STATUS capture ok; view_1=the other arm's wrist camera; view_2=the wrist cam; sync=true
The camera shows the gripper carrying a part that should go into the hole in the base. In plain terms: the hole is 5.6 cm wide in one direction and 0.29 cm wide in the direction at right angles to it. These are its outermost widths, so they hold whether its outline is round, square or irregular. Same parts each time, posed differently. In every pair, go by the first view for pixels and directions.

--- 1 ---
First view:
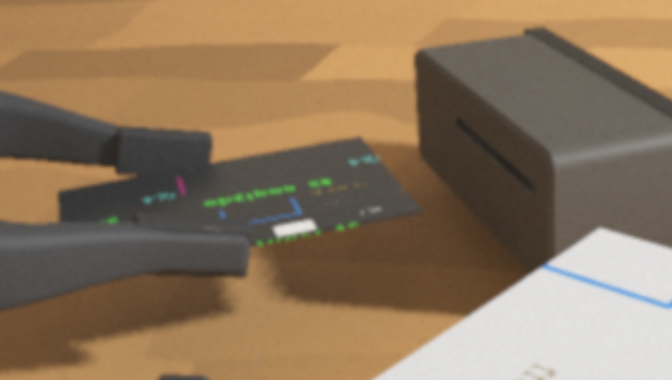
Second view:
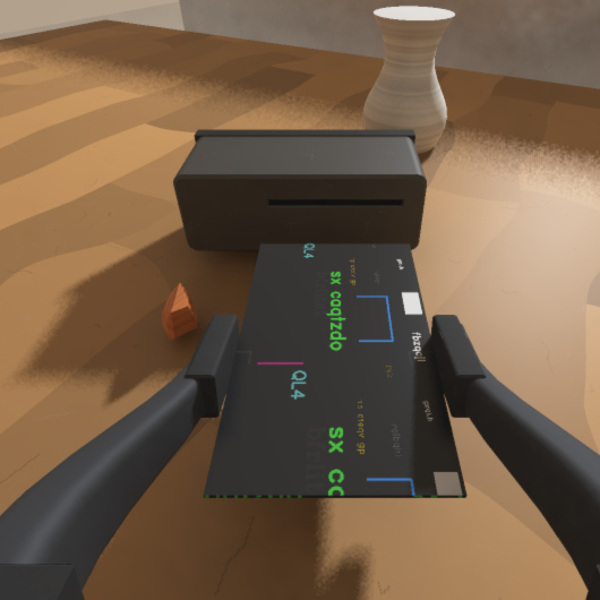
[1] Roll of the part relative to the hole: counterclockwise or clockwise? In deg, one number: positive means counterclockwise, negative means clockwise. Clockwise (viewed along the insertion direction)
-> 0.0
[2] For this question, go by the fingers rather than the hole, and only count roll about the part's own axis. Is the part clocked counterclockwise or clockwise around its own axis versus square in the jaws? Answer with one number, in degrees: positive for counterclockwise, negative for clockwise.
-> 0.0
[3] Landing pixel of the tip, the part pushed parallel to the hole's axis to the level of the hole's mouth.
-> (490, 153)
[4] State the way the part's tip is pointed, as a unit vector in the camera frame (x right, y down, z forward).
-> [0.90, -0.18, 0.40]

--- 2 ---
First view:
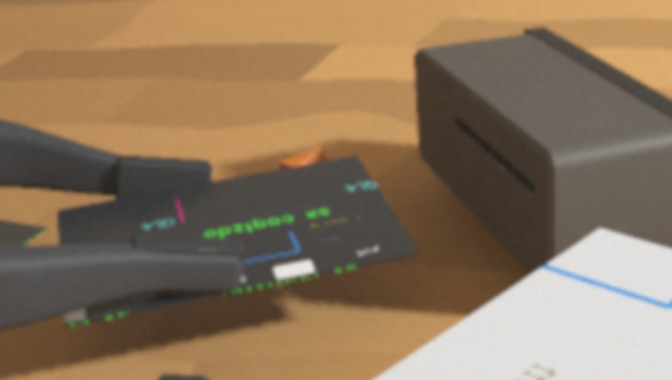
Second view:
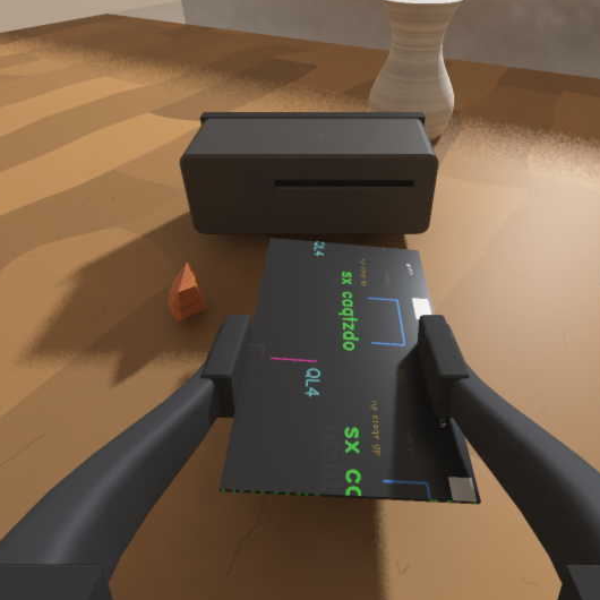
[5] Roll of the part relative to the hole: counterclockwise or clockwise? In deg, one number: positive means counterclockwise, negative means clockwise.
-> -6.0
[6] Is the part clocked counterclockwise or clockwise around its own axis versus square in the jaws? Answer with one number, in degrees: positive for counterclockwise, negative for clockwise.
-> -6.0
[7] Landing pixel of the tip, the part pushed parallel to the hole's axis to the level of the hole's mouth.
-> (491, 181)
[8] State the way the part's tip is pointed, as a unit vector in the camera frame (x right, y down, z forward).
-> [0.90, -0.18, 0.40]

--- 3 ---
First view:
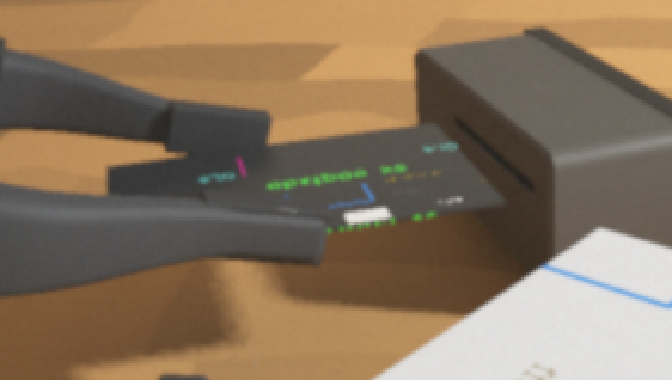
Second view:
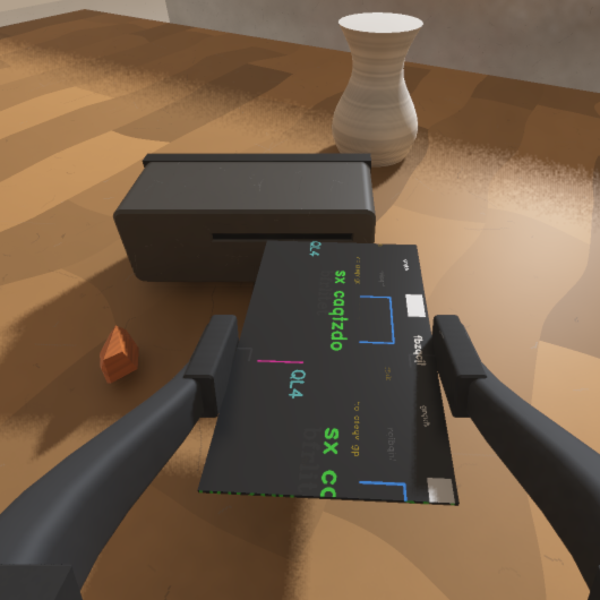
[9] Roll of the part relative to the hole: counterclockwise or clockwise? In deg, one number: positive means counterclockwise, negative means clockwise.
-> 0.0
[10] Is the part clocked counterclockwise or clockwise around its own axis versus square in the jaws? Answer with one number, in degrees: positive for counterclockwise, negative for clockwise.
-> 0.0
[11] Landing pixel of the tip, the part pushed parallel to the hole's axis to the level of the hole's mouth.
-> (525, 149)
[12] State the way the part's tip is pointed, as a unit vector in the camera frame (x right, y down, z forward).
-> [0.92, -0.14, 0.37]

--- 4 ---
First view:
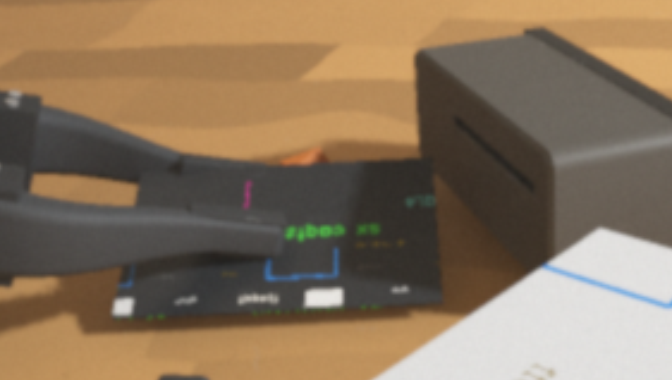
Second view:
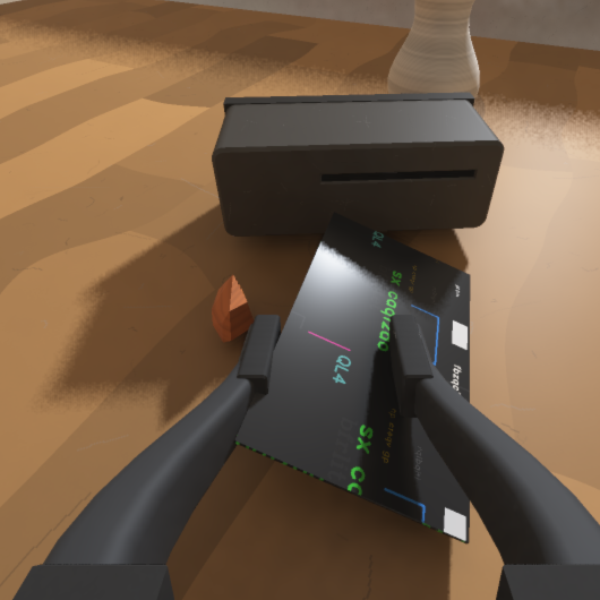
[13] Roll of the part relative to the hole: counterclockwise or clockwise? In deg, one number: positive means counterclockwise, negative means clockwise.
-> -20.7
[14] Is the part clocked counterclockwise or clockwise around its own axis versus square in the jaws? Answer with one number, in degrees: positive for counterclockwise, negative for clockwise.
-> -20.9
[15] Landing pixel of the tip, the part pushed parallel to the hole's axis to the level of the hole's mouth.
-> (492, 214)
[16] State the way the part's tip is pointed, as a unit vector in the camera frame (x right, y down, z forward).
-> [0.99, -0.05, 0.14]

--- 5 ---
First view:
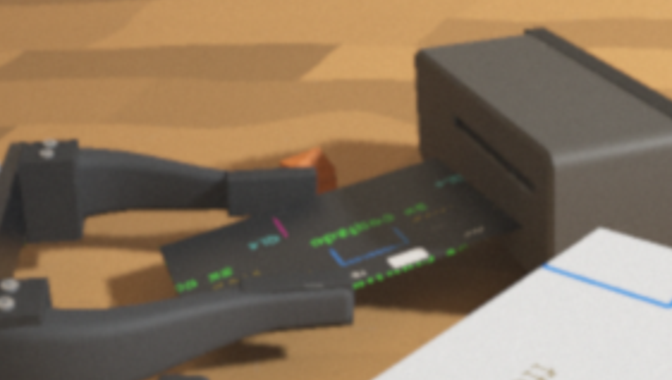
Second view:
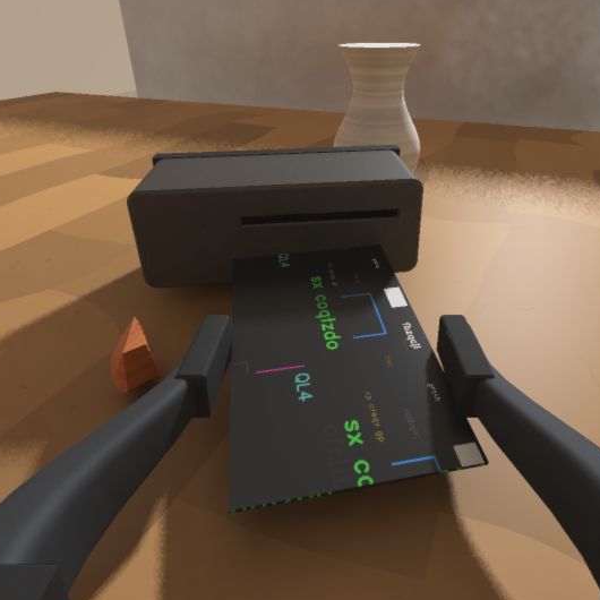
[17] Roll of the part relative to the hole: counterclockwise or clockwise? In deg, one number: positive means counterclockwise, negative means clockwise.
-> 0.0
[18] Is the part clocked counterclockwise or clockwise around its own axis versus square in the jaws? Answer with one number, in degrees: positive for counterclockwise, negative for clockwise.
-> -0.3
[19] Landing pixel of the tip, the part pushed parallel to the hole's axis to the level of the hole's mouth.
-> (485, 188)
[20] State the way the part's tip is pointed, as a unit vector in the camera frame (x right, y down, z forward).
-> [0.86, -0.30, 0.41]
